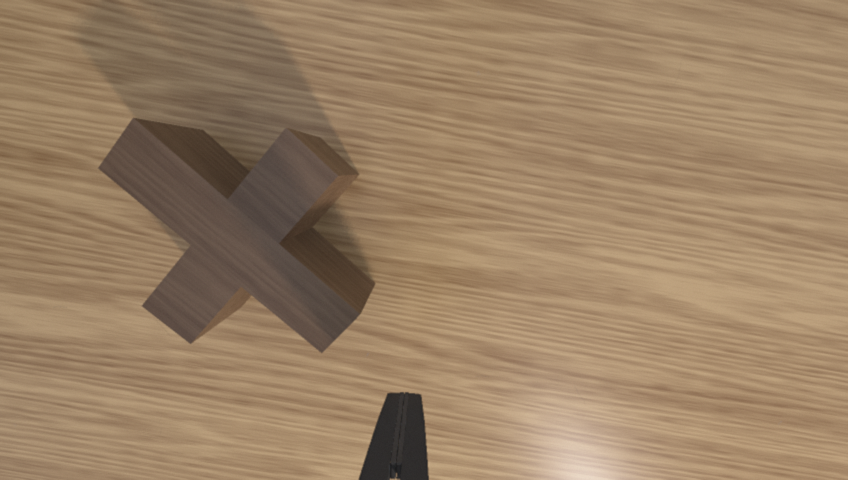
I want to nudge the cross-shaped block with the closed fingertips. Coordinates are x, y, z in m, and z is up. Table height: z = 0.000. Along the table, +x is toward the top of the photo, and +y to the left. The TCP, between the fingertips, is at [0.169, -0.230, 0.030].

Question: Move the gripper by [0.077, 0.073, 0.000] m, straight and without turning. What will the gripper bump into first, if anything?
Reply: The cross-shaped block

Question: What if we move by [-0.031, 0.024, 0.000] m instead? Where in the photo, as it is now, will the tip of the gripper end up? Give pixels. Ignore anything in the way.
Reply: [352, 457]

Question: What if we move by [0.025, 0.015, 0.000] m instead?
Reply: [367, 343]

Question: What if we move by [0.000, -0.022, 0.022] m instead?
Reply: [462, 442]

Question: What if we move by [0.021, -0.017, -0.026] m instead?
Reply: [444, 325]

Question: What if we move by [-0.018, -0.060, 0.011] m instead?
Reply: [552, 458]
